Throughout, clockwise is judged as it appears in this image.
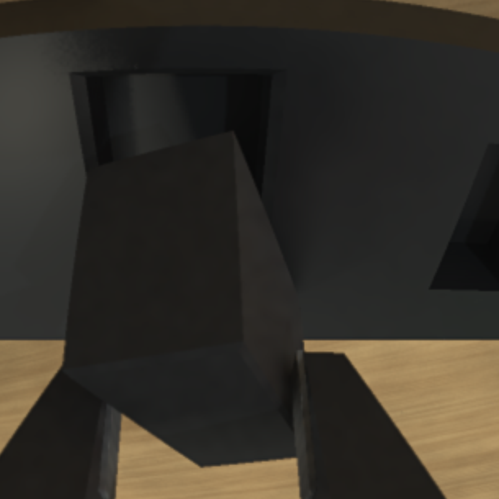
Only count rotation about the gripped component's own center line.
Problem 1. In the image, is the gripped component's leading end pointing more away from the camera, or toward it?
Away
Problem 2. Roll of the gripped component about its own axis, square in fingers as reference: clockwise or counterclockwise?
Counterclockwise
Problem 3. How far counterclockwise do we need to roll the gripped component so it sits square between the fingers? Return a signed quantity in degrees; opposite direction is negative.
-18
